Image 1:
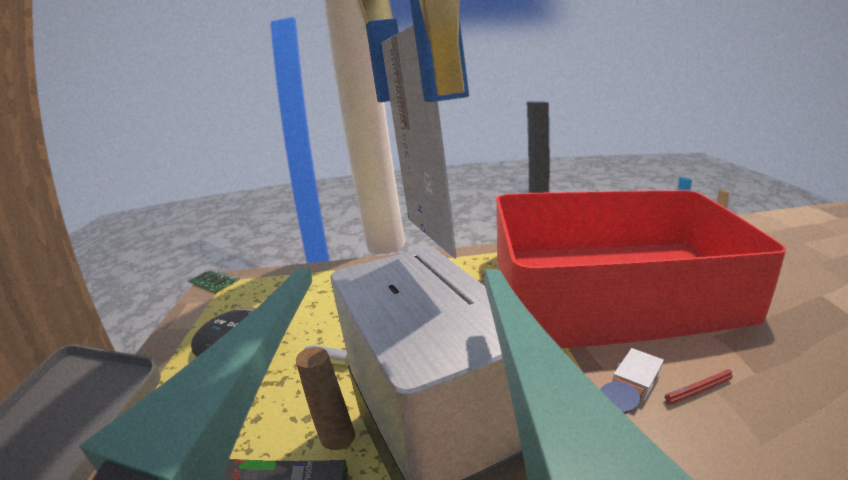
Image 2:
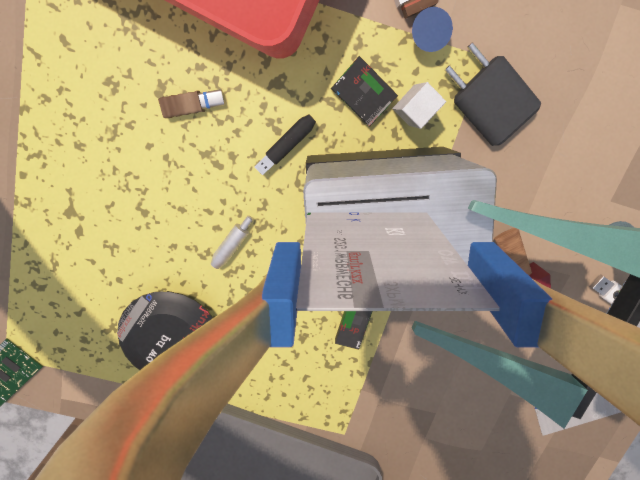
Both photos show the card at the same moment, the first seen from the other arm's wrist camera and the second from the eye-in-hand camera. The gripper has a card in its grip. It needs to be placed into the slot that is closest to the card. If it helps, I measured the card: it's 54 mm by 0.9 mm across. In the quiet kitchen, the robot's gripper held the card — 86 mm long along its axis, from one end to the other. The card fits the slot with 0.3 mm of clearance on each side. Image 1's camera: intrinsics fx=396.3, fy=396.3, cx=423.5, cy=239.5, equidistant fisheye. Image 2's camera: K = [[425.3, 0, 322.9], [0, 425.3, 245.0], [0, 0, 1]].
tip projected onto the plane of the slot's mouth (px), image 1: (432, 272)
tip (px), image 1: (429, 236)
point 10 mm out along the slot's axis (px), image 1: (438, 255)
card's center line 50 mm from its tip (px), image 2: (380, 256)
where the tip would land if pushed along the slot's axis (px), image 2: (363, 204)
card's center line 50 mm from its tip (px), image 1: (412, 120)
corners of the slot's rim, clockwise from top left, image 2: (319, 203), (427, 196), (427, 199), (319, 206)
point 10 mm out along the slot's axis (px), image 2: (375, 205)
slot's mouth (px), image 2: (373, 201)

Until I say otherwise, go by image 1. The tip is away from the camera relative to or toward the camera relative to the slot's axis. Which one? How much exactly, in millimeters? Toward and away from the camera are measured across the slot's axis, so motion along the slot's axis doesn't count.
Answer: away, 3.9 mm

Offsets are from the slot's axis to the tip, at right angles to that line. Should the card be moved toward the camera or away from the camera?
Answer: toward the camera
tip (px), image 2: (367, 213)

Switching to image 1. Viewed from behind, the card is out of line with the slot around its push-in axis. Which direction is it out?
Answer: Clockwise
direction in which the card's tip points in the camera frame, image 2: [0.00, -0.37, 0.93]
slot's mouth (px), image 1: (439, 276)

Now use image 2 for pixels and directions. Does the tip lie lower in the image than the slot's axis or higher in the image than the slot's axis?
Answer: lower
